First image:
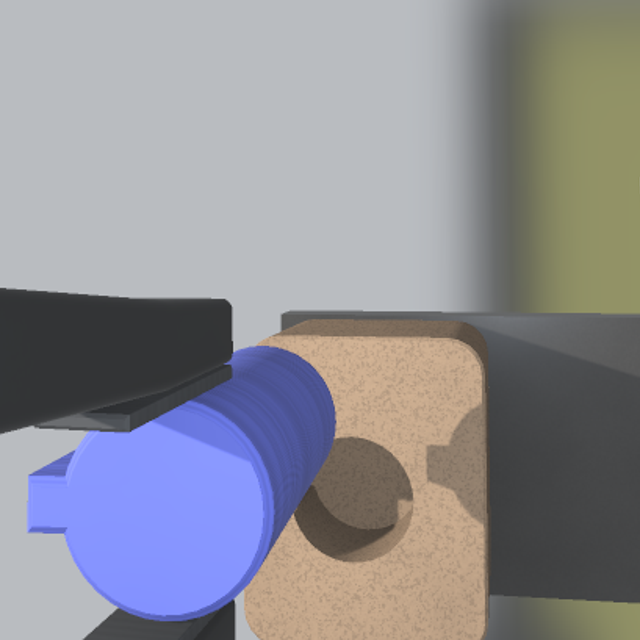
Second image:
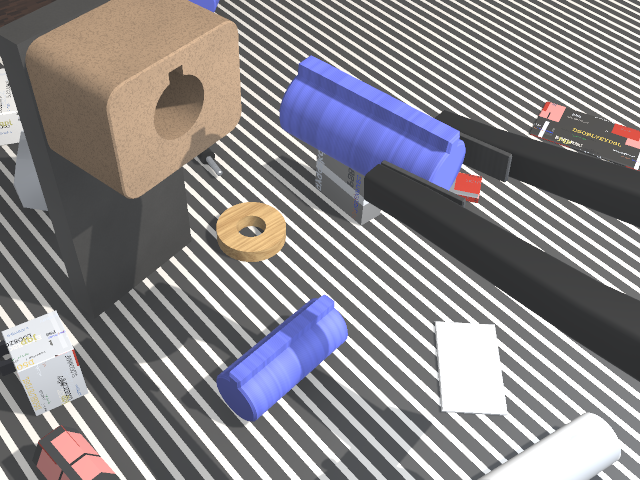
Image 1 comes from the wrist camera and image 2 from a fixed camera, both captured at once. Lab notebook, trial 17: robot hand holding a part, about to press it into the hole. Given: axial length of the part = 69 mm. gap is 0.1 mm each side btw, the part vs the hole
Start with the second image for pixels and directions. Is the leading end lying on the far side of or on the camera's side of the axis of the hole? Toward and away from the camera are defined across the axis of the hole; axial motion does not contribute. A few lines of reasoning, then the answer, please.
The second image: leading end at [300, 98], hole at [179, 107]
The first image: leading end at [264, 418], hole at [351, 499]
Let g be the gap along the axis, d the offset away from the second image's camera, and s the offset downward in the second image
s ≈ -26.4 mm
In the second image it looks 39.8 mm out along the axis: 0.8 g + 0.6 d + 0.03 s = 39.8
In the first image it looks -4.1 mm out along the axis: 0.29 g - 0.92 d + 0.26 s = -4.1
Solving: g = 42.9 mm, d = 10.5 mm
Answer: Far side
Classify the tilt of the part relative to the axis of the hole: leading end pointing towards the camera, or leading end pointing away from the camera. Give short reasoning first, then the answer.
Leading end at [300, 98]
50 mm back along its center line: [403, 153]
If it were straight, that would be at [403, 150]
The difference has a component of 1.7 px away from the camera
At about 0.95 px/mm, that's 1.7 / 0.95 = 1.8 mm
Its rear end leans asin(1.8 / 50) = 2° that way, so its leading end points towards the camera
Answer: Towards
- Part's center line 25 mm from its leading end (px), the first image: [236, 443]
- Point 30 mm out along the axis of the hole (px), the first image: [330, 536]
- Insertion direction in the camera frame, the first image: [0.17, 0.06, 0.98]
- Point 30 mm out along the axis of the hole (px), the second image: [233, 137]
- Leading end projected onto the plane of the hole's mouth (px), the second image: [221, 58]
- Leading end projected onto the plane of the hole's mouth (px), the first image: [305, 386]
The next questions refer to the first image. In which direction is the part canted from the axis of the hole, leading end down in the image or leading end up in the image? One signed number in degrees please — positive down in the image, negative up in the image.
0
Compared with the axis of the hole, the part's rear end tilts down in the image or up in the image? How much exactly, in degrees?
0°
